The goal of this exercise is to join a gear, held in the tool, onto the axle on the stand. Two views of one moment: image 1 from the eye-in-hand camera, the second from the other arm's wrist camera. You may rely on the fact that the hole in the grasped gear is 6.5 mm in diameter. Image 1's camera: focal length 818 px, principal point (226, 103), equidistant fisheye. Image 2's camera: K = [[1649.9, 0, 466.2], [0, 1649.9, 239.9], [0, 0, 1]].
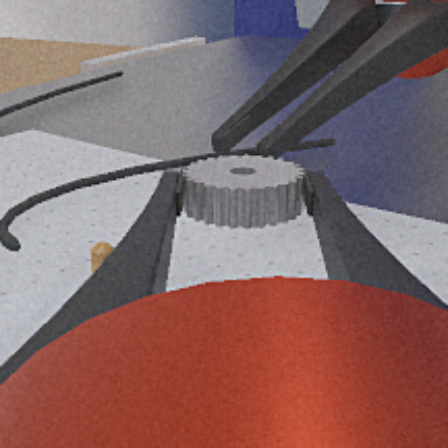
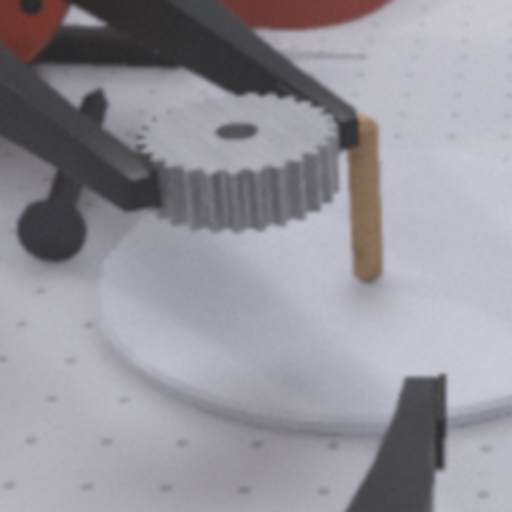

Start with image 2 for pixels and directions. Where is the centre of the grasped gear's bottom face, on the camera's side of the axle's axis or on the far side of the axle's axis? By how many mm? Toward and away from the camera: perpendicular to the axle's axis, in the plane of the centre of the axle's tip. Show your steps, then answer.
Image 2: bottom at (241, 189), axle at (361, 118)
Image 1: bottom at (243, 208), axle at (102, 244)
Let g be the gap along the axis, d the offset away from image 2's camera, and s the offset to the right in image 2
s ≈ -19.8 mm
In image 2 it looks -10.0 mm out along the axis: 0.92 g + 0.39 d + 0.01 s = -10.0
In image 1 it looks 7.1 mm out along the axis: 0.93 g - 0.29 d + 0.23 s = 7.1
Solving: g = 2.7 mm, d = -31.5 mm
=> 31.5 mm to the camera's side
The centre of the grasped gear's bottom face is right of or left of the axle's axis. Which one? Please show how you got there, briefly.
Bottom at (241, 189), axle at (361, 118)
Gap along the axis ≈ 2.9 mm
Pushed straight on, it lands at (243, 206)
Its miss has a component of 123.3 px left
Scale that way ≈ 6.23 px/mm
Offset = 123.3 / 6.23 = 19.8 mm
=> Left
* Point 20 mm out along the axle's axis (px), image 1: (98, 160)
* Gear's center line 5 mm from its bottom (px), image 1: (243, 188)
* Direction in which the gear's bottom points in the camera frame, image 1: [0.00, 0.98, 0.20]
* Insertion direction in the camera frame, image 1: [0.00, 0.98, 0.20]
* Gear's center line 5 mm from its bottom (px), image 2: (239, 159)
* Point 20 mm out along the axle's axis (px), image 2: (356, 6)
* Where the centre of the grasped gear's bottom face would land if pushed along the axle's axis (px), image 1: (243, 218)
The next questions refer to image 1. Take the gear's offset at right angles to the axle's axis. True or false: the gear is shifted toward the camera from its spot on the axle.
False
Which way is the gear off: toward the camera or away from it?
Away from the camera, 15.5 mm.
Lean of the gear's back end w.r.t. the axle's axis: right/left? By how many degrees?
0°
